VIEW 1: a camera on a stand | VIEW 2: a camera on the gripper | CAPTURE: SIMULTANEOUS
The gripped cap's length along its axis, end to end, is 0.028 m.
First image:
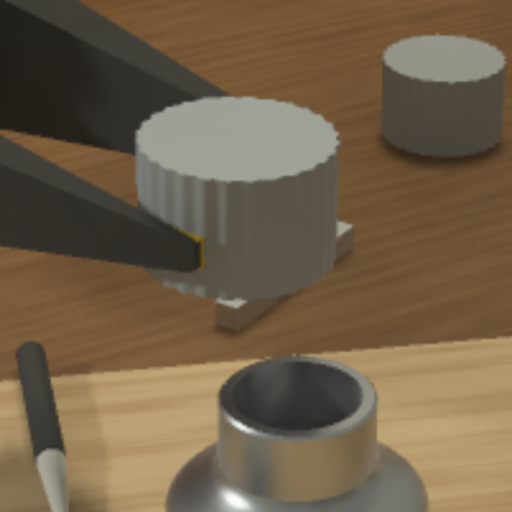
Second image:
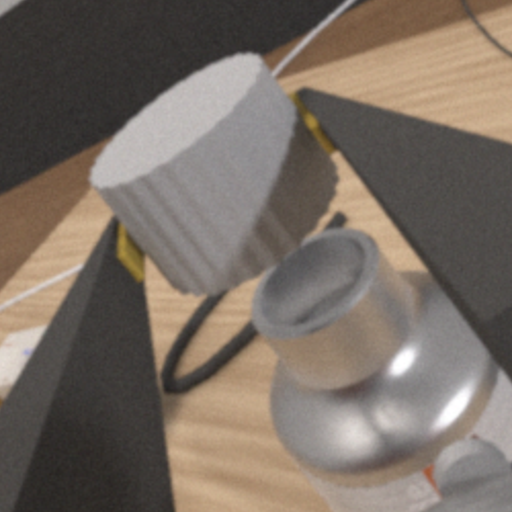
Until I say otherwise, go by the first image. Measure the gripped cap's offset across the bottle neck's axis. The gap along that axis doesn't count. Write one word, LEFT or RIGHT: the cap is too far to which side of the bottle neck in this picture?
LEFT
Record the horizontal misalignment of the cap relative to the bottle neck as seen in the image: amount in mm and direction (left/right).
13.1 mm left
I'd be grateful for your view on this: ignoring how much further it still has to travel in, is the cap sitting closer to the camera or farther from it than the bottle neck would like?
farther
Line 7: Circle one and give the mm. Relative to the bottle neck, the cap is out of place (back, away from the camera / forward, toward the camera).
Back, away from the camera, 11.4 mm
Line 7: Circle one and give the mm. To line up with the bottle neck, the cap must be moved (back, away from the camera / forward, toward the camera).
Forward, toward the camera, 11.4 mm
